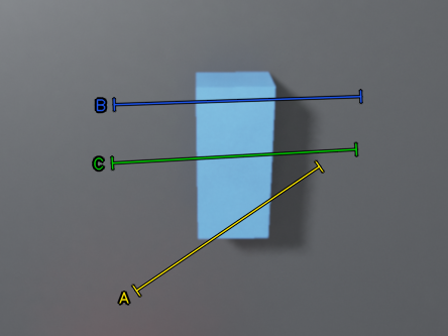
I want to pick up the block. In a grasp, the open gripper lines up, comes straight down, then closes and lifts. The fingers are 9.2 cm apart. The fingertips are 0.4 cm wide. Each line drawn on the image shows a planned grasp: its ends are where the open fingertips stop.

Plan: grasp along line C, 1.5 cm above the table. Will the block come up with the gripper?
Yes.
